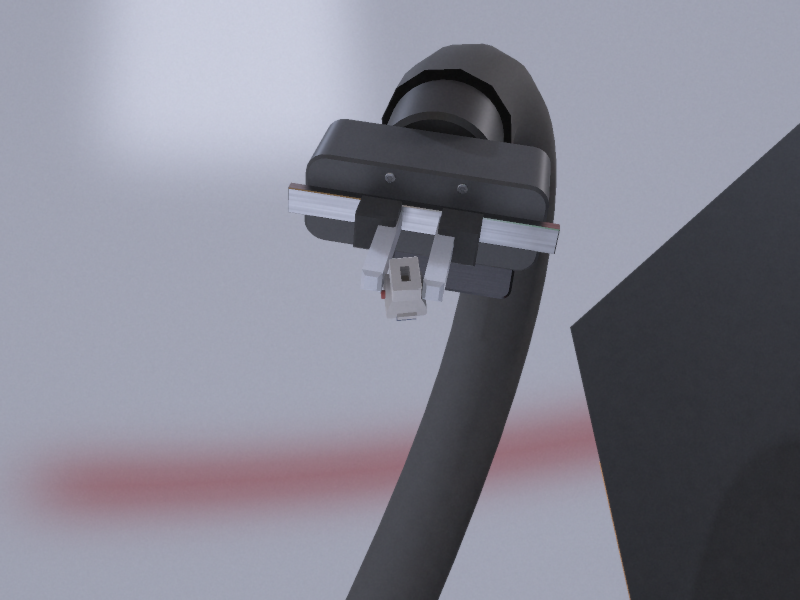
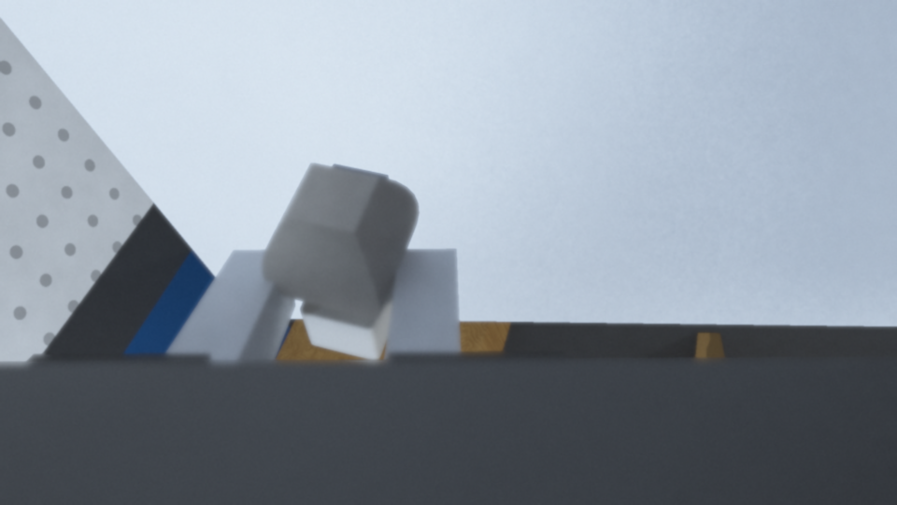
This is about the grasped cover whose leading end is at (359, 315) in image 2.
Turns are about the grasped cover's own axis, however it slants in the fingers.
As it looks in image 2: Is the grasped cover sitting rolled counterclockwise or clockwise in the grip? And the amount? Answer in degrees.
Clockwise, 17°
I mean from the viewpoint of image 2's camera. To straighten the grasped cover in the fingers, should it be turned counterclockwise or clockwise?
Counterclockwise
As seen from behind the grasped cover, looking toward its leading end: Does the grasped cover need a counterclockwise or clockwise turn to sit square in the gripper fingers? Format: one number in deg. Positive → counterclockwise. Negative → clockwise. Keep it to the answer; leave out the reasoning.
17
